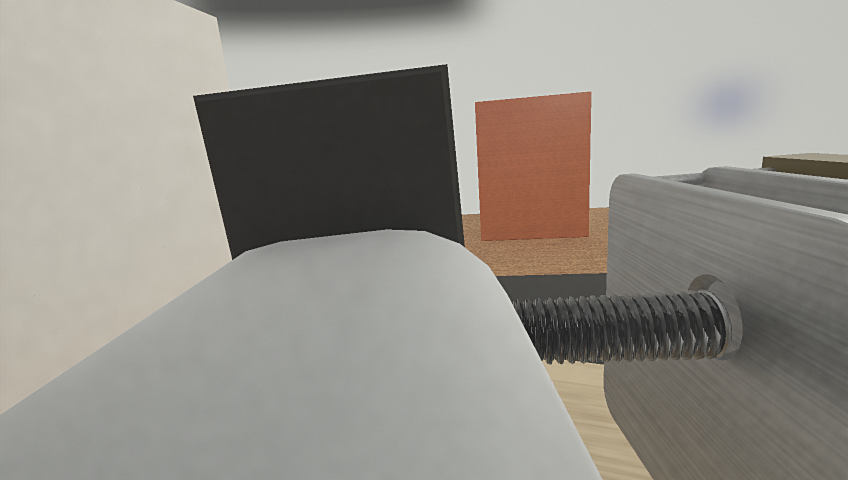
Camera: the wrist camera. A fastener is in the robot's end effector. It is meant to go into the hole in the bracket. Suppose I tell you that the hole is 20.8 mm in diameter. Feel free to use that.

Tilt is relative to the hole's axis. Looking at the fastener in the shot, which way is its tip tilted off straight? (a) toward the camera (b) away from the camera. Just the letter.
a

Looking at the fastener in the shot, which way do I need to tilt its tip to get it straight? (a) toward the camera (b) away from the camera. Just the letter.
b

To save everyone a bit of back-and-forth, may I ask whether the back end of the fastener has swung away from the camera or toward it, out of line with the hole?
Away

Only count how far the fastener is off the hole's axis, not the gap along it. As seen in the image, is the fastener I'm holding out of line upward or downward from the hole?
downward

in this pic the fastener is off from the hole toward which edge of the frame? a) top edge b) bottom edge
b
